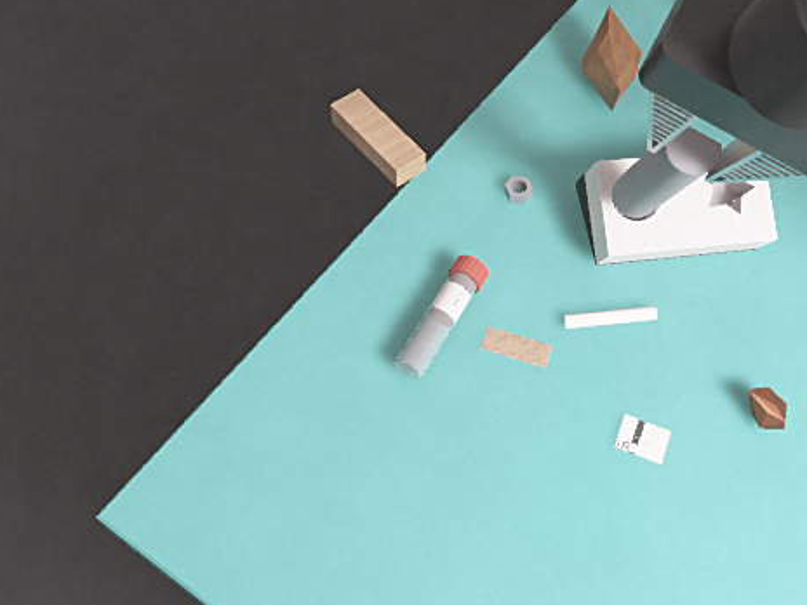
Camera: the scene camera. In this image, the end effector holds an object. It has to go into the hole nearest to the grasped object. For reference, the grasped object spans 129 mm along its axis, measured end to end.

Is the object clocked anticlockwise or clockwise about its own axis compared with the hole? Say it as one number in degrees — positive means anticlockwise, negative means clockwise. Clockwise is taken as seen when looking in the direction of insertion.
-34

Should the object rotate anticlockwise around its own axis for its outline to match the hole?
yes

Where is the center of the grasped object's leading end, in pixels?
(634, 195)

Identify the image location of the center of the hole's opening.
(636, 197)

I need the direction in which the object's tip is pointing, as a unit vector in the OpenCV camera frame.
[-0.10, 0.15, 0.98]

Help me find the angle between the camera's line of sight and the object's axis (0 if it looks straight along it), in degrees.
20°

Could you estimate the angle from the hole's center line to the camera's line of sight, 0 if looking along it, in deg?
20°

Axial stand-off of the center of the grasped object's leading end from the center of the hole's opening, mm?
Can't tell exactly at this size: about 0 to 55 mm. A closer look would settle it.

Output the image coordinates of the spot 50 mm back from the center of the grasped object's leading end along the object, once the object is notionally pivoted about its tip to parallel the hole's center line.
(654, 178)

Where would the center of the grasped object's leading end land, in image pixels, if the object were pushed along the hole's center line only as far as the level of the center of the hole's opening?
(632, 196)

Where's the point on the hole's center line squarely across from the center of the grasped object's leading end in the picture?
(638, 195)
